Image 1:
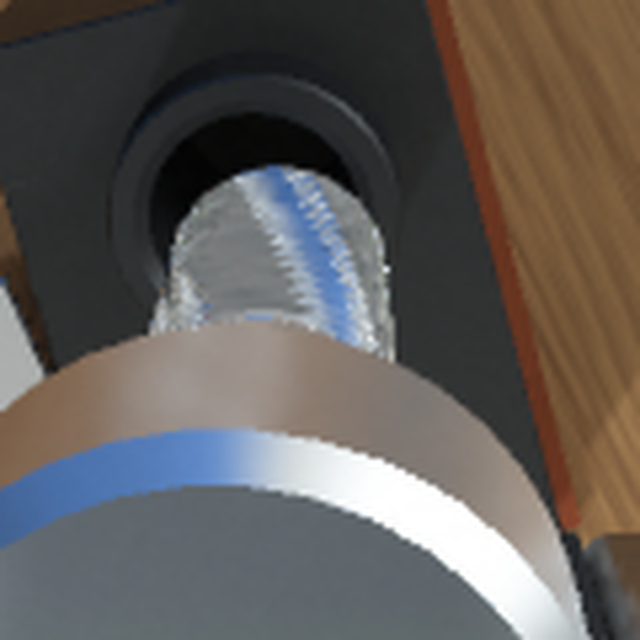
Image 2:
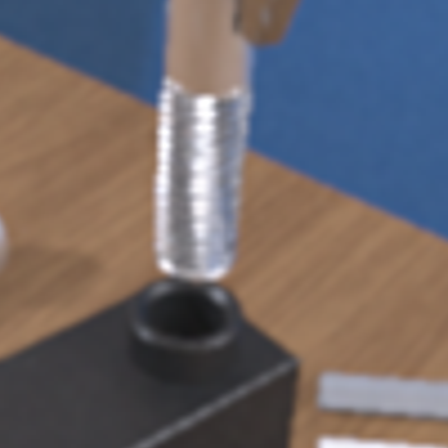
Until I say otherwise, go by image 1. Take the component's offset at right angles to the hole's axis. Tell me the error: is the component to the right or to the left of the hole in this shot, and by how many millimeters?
To the right, 2 millimeters

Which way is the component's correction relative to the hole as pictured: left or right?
Left
